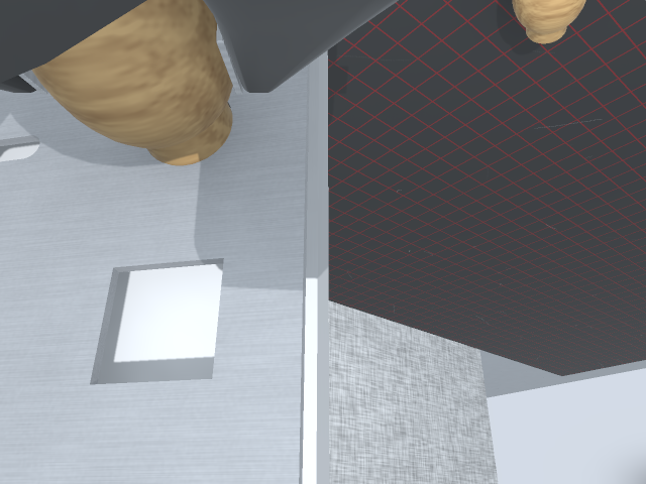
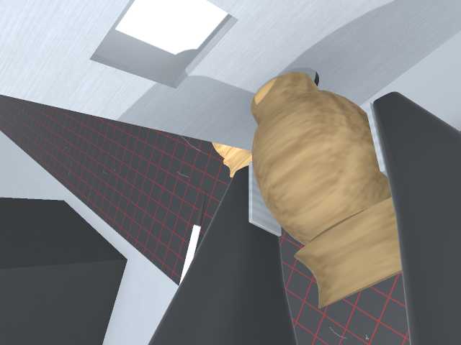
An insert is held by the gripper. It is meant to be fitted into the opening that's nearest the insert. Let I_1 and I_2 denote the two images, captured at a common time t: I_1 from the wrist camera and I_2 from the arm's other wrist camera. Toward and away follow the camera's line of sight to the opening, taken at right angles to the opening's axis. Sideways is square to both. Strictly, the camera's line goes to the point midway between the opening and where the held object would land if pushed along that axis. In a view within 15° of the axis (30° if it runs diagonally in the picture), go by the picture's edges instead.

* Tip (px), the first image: (190, 131)
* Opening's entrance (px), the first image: (188, 125)
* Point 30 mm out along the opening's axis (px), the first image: (110, 2)
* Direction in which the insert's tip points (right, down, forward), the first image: [0.20, 0.49, 0.85]
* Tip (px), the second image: (280, 95)
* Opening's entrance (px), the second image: (286, 93)
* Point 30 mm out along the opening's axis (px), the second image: (337, 187)
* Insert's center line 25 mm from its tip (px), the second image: (324, 172)
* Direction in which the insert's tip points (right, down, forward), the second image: [-0.37, -0.84, 0.40]
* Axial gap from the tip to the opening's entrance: 0.0004 m
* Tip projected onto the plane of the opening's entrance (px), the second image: (280, 94)
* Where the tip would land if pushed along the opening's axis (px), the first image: (191, 132)
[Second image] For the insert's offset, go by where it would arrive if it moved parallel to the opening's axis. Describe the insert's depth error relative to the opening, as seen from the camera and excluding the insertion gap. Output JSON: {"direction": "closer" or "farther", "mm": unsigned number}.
{"direction": "closer", "mm": 1.4}
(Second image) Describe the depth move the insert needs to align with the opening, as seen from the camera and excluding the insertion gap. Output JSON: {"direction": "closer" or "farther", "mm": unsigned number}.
{"direction": "farther", "mm": 1.4}
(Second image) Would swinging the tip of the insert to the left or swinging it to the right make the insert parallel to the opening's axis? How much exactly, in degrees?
1° right
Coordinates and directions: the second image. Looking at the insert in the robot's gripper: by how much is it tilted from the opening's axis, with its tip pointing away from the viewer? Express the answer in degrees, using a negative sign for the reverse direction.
-1
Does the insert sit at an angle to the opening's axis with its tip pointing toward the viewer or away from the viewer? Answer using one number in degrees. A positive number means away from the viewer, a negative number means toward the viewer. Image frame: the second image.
-1
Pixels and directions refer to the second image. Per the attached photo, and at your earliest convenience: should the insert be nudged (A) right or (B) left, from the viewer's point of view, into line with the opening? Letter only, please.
A
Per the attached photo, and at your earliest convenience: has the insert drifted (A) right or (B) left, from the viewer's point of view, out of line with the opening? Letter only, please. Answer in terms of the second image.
B
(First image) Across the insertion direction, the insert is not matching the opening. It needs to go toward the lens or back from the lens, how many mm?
Back from the lens, 2.1 mm.
